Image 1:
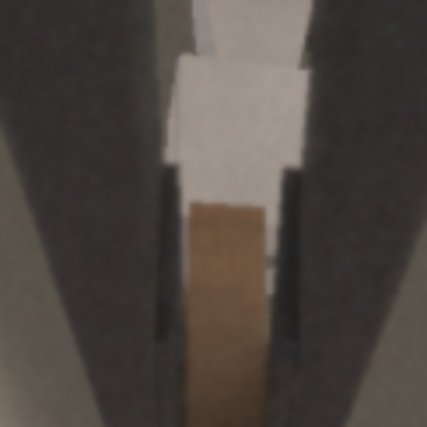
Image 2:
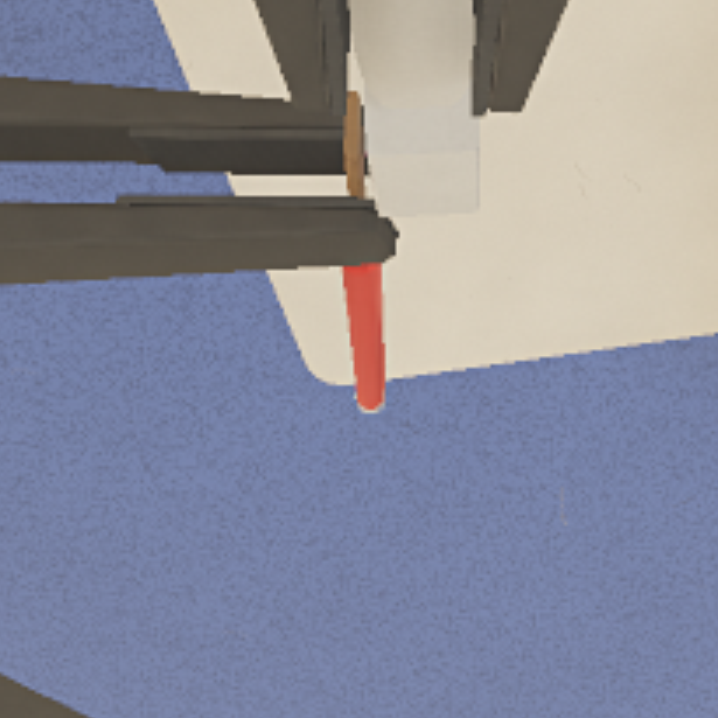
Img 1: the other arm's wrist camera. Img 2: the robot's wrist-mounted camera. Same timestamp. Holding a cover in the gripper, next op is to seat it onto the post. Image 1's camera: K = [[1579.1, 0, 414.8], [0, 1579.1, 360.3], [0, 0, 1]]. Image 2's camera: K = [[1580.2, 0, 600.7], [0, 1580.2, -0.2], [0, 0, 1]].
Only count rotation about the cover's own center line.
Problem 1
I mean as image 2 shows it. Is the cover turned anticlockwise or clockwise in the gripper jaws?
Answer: Anticlockwise

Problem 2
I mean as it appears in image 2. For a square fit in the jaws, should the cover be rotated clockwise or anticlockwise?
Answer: Clockwise

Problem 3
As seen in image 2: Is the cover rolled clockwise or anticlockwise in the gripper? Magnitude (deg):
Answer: 3 degrees anticlockwise
